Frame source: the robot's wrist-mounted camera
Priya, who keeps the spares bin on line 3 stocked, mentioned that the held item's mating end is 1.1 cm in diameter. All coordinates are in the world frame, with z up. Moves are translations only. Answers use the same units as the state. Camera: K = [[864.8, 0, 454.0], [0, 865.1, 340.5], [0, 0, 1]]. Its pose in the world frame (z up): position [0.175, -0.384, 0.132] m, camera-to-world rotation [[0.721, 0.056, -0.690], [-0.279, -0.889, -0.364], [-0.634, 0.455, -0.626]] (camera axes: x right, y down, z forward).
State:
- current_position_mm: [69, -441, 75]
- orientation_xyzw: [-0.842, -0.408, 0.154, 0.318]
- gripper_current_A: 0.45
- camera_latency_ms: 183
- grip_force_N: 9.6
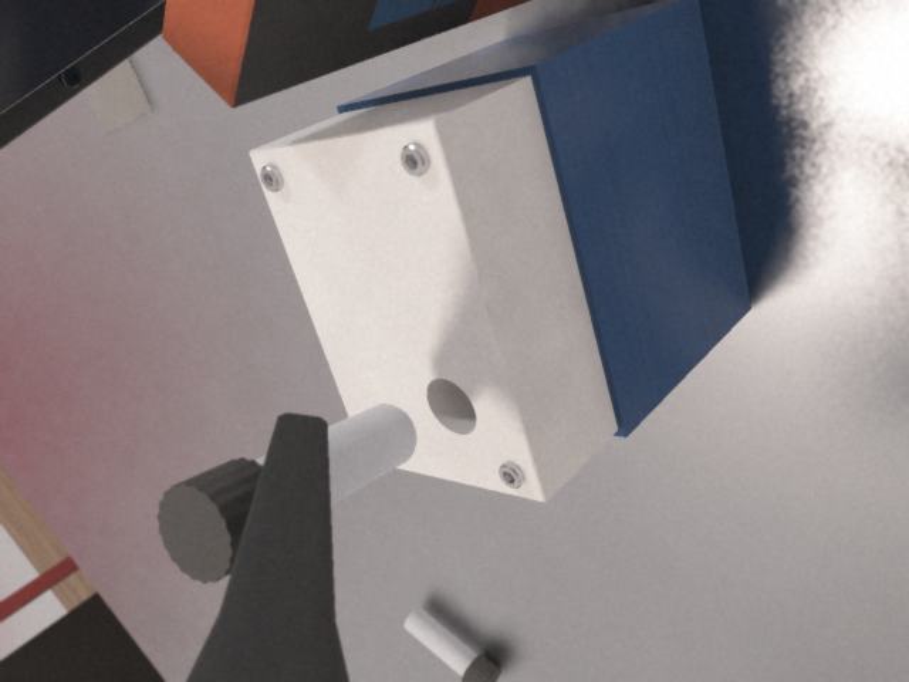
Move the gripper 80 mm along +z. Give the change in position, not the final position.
[0, 0, 80]
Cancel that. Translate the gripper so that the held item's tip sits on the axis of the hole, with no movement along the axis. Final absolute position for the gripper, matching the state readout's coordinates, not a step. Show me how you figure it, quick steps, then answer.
Now at [69, -441, 75]
Move by [0, -3, 0]
x: 69 + 0 = 69
y: -441 - 3 = -444
z: 75 + 0 = 75
Final answer: [69, -444, 75]
